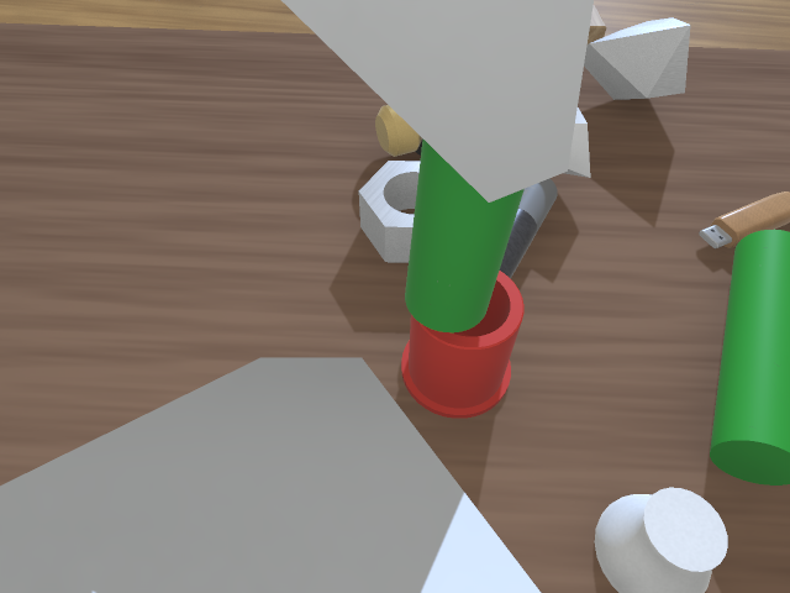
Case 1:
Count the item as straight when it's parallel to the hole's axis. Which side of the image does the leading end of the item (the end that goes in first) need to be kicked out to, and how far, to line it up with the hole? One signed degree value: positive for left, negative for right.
-3°
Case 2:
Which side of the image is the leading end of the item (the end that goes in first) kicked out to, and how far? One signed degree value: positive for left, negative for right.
3°
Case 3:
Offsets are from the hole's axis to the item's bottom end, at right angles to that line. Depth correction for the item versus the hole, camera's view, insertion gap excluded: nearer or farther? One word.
farther
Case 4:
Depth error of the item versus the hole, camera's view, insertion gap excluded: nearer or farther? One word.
nearer
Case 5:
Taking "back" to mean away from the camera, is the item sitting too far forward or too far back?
too far forward
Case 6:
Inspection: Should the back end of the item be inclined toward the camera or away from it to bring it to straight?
The back end should be inclined 2° toward the camera.
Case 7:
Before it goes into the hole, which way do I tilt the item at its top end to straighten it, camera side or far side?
Camera side
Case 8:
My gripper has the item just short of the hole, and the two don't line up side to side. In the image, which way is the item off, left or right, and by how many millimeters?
Left, 5.1 mm
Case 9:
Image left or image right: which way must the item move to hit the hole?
Image right
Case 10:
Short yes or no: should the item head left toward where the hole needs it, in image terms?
No
